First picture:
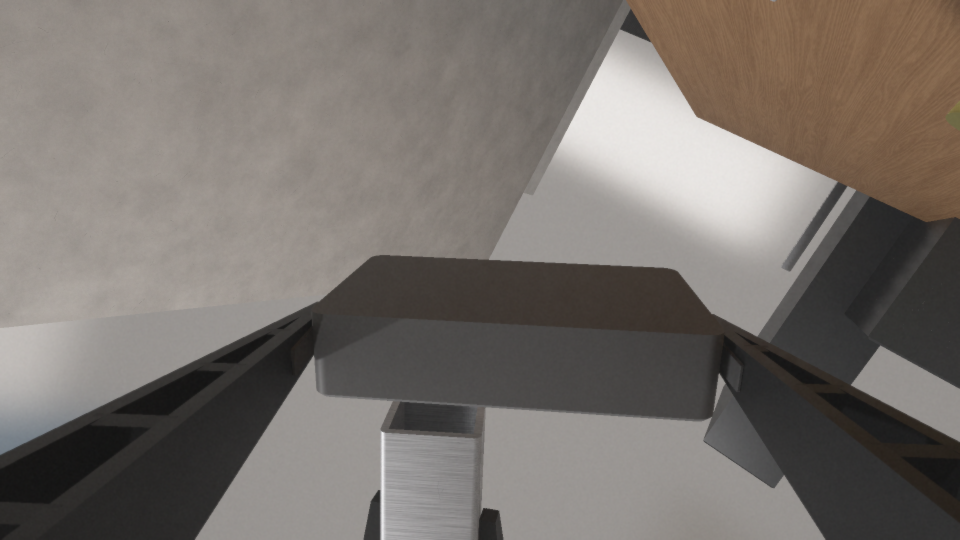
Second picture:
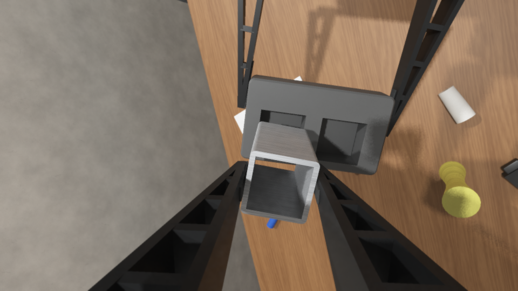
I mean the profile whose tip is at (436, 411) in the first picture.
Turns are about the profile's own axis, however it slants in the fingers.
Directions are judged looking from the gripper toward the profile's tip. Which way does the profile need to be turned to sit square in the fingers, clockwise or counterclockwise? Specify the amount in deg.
9 degrees counterclockwise
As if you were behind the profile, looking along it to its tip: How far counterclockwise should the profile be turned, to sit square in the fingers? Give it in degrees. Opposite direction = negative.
9
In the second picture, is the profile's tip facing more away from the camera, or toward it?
Away
